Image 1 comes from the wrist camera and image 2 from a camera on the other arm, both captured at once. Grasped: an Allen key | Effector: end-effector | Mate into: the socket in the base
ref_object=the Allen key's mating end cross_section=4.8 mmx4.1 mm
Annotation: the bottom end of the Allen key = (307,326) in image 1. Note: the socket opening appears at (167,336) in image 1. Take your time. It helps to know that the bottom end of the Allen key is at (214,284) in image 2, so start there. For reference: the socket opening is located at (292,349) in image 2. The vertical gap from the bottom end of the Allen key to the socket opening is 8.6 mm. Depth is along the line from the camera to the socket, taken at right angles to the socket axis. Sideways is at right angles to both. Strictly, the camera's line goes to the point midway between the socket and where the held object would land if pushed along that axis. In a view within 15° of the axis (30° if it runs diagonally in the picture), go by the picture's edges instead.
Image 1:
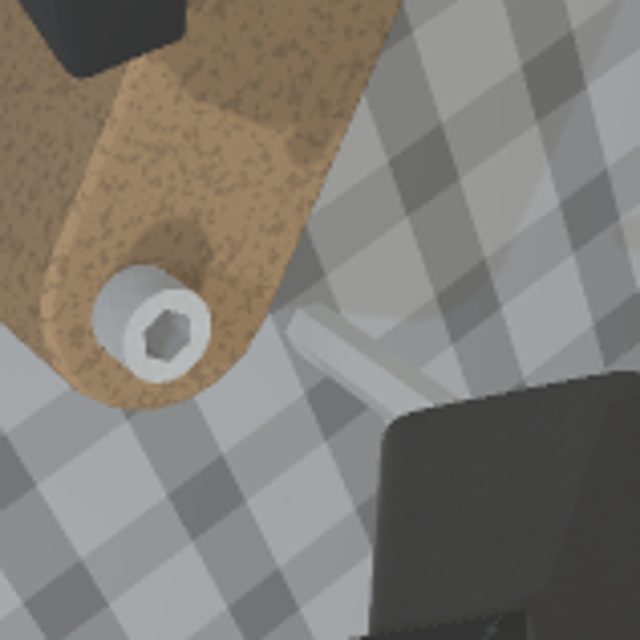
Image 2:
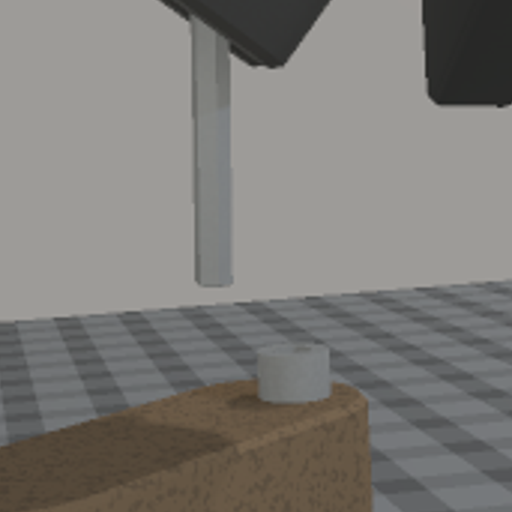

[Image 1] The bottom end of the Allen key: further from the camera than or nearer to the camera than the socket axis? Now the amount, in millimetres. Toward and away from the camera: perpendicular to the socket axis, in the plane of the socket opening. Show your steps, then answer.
Image 1: tip at (307,326), socket at (167,336)
Image 2: tip at (214,284), socket at (292,349)
Let g be the gap along the axis, d the offset away from image 1's camera, and s the offset downward in image 1
s ≈ -7.9 mm
In image 1 it looks 8.9 mm out along the axis: 0.62 g + 0.78 d + 0.03 s = 8.9
In image 2 it looks 8.3 mm out along the axis: 0.98 g + 0.15 d + 0.11 s = 8.3
Solving: g = 8.6 mm, d = 4.9 mm
Final answer: Further, 4.9 mm
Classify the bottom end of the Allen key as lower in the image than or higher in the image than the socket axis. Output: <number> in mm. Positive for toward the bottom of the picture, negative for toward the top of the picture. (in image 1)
-7.9
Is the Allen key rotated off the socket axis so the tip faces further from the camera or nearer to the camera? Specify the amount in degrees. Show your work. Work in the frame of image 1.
If it were straight, the Allen key would be seen about 42° from end-on
It's seen about 38° from end-on
Its rear end leans 42 - 38 = 4° nearer to the camera, so its tip points further from the camera
Final answer: Further, 4 deg
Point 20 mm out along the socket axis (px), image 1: (291,433)
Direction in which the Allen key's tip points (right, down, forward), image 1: [-0.52, -0.41, 0.75]
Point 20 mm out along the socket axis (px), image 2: (284,187)
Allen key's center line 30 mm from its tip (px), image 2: (210,38)
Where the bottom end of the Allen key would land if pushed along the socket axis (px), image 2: (218,354)
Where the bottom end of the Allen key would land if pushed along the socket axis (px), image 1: (254,288)
